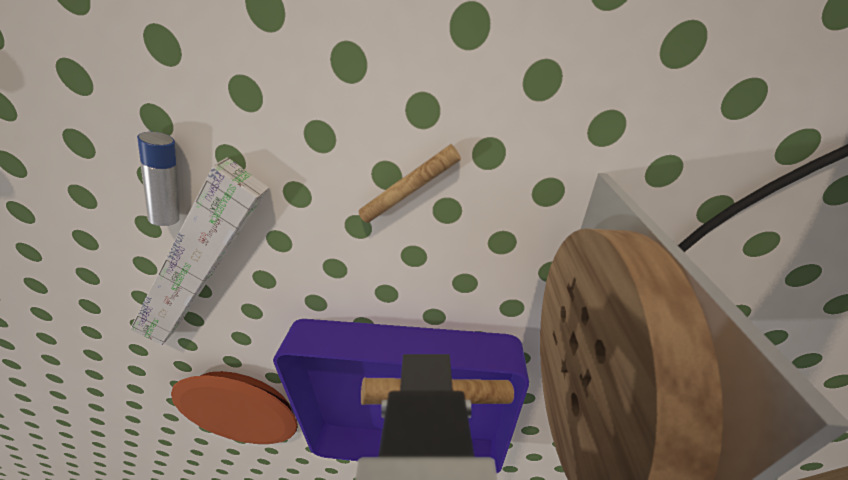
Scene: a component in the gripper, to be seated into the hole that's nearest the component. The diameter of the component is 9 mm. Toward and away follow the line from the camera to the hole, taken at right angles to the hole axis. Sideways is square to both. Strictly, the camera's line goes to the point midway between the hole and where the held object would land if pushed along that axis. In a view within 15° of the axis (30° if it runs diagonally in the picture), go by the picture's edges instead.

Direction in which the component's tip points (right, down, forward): [0.95, 0.13, 0.29]
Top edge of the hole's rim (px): (573, 392)

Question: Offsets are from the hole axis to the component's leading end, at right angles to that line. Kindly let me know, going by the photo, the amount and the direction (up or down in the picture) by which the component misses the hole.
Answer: Up, 2.7 mm

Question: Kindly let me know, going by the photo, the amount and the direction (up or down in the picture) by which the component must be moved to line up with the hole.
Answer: Down, 2.7 mm
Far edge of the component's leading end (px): (502, 391)
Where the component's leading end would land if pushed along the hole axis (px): (574, 397)
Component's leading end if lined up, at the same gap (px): (508, 399)

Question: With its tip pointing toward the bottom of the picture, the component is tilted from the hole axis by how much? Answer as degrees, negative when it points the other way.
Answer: -4
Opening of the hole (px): (574, 404)
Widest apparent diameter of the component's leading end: 24 px
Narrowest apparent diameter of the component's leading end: 11 px

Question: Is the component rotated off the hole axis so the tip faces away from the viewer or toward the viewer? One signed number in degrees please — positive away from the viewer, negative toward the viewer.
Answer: 21

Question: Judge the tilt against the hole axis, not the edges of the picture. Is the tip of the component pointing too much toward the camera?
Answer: No
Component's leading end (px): (508, 391)
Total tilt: 22°
